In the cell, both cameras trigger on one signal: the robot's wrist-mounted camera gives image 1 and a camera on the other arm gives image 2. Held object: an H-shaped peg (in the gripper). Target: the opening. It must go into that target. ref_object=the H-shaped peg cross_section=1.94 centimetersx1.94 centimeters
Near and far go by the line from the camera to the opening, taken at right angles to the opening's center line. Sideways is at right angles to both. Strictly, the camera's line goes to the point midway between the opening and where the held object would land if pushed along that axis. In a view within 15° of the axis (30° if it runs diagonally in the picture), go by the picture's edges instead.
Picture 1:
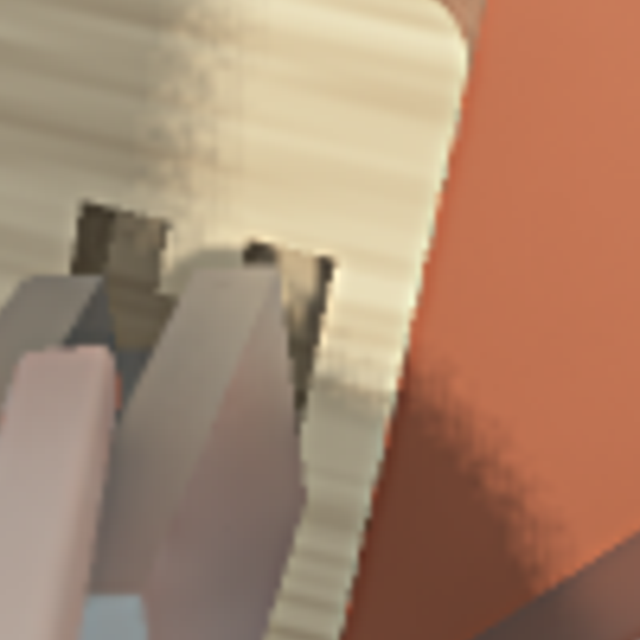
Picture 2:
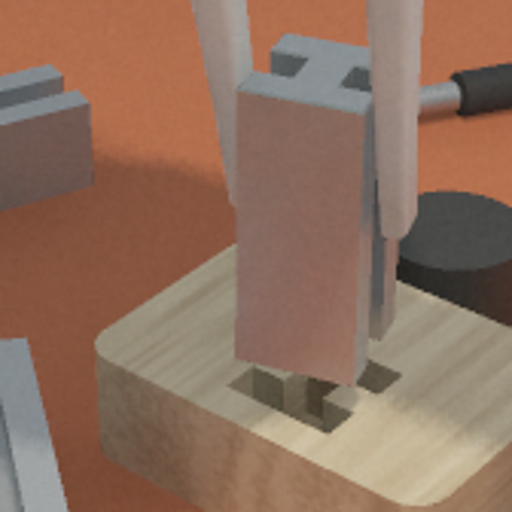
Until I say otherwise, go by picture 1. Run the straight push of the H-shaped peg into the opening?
No. Roll the H-shaped peg 17 deg clockwise, as seen from its rear end. Then slide it straight in.
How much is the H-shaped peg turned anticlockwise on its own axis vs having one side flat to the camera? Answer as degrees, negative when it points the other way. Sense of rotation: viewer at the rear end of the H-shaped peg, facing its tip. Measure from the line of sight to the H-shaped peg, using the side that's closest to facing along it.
+30
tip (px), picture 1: (168, 387)
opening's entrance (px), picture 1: (187, 345)
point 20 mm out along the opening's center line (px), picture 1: (132, 463)
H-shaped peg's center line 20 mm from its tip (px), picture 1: (108, 514)
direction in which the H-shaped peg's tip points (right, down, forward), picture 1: [0.13, -0.42, 0.90]
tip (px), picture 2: (315, 341)
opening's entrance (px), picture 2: (315, 380)
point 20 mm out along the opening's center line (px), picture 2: (317, 275)
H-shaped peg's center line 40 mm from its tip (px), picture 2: (321, 118)
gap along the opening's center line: 7.6 mm
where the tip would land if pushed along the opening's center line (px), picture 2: (314, 380)
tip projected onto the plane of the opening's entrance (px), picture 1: (187, 345)
